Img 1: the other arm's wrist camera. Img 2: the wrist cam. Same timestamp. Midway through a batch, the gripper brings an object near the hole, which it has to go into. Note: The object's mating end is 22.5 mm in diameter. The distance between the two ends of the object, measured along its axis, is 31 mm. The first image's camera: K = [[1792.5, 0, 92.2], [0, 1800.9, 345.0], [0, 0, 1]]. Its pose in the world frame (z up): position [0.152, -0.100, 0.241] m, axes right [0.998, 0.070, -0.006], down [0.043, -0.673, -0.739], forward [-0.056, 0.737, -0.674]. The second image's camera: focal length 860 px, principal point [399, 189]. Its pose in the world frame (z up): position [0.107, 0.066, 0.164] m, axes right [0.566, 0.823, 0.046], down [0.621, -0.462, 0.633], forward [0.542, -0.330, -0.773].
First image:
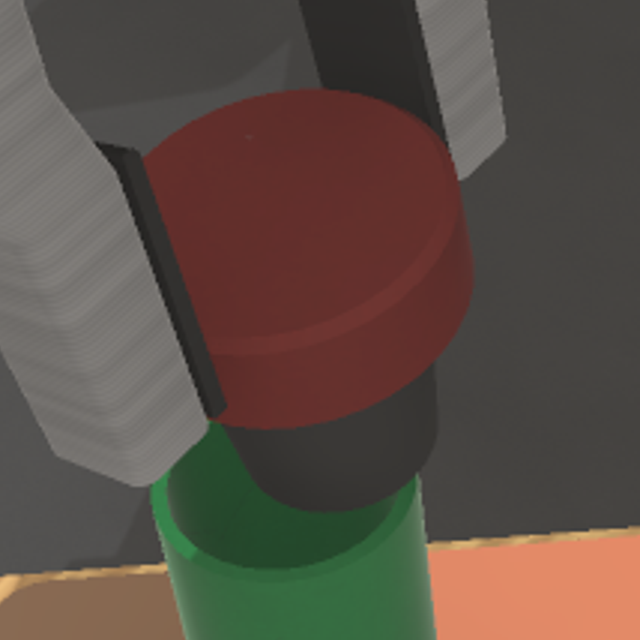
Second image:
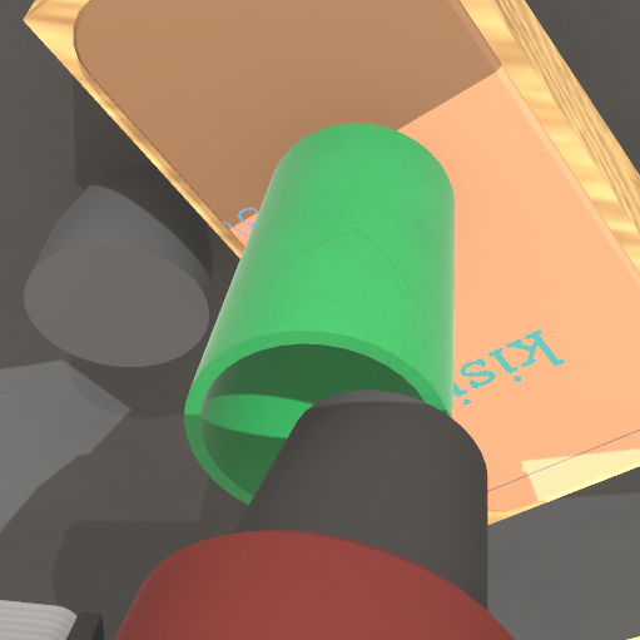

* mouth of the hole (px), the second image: [317, 435]
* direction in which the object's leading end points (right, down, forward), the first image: [0.28, 0.65, 0.71]

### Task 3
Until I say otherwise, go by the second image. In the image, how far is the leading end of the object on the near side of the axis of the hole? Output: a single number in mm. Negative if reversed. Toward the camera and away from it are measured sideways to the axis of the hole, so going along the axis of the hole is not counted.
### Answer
-1

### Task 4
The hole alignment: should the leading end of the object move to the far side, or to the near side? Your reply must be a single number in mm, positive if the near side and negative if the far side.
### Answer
+1
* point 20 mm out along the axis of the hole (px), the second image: [279, 633]
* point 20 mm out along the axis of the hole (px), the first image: [254, 324]
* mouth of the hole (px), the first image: [282, 478]
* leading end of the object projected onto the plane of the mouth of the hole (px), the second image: [387, 455]
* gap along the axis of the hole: 1 mm

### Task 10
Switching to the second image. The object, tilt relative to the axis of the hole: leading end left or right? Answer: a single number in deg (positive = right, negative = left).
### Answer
+8
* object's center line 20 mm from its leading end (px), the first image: [297, 293]
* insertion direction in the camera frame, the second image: [0.06, -0.50, 0.86]
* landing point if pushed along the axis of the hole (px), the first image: [339, 441]

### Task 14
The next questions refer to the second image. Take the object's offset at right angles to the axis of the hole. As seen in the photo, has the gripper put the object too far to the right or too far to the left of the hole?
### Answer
It has put it too far to the right.

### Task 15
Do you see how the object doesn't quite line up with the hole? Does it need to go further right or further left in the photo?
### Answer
It needs to go further left.
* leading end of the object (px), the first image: [338, 431]
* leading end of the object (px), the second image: [386, 467]
